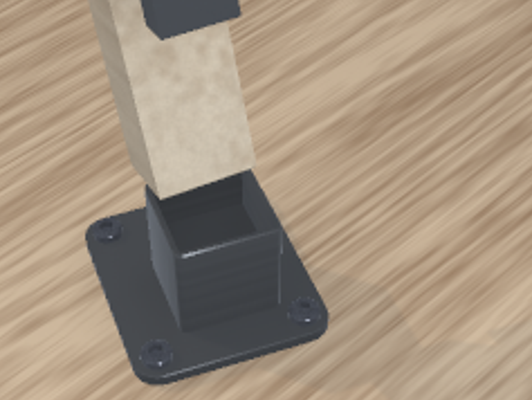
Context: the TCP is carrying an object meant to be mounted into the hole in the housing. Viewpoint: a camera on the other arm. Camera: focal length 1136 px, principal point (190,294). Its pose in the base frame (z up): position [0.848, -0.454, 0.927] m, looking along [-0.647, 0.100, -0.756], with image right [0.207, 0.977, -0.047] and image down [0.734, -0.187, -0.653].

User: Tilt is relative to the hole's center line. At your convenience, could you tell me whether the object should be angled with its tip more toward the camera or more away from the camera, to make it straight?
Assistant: Away

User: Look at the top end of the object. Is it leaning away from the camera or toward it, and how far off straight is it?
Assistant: Away from the camera, 19 degrees

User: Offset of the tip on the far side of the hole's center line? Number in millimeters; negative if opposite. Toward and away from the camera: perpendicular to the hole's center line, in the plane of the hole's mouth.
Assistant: -5.9

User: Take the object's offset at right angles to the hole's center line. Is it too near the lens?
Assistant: Yes

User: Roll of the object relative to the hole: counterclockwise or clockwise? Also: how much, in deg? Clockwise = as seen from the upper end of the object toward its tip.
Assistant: 3 degrees counterclockwise

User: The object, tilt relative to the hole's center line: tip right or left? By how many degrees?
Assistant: 9 degrees right

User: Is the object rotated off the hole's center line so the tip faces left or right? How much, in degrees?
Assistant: 9 degrees right

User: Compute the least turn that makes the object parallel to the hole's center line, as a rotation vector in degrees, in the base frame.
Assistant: [-6, 20, 0]

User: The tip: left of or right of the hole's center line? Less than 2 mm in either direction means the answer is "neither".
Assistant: left

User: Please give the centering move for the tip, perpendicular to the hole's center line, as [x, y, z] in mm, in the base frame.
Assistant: [-5.2, 4.4, 0.0]

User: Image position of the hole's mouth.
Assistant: (211,205)

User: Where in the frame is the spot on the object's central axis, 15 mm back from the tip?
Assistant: (175,95)

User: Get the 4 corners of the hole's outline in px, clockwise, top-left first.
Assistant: (149,185), (241,161), (276,226), (179,252)

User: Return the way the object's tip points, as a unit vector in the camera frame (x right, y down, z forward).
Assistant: [0.21, 0.84, 0.50]

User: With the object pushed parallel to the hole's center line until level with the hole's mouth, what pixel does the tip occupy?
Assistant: (196,226)

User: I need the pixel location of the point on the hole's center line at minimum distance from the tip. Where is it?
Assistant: (208,145)
